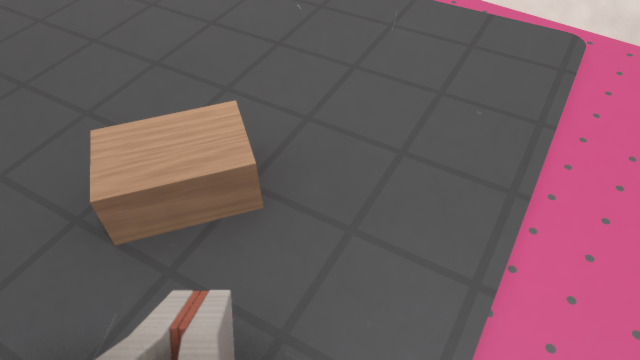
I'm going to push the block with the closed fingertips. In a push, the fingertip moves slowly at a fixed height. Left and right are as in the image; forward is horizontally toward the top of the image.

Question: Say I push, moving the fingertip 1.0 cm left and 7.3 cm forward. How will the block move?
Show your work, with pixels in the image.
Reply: The push goes from (203, 327) to (209, 147).
In the image, it goes mostly up.
The center of mass is at (178, 169).
The push's line passes right of the center of mass.
Pushing up, right of the center of mass, turns it counterclockwise.
Answer: It slides, and turns counterclockwise by about 35° (seen from above).

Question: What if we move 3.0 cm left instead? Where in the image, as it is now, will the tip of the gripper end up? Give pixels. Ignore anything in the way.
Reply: (97, 329)

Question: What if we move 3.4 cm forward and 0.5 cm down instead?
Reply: (223, 237)

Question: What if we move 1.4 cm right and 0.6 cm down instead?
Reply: (255, 336)
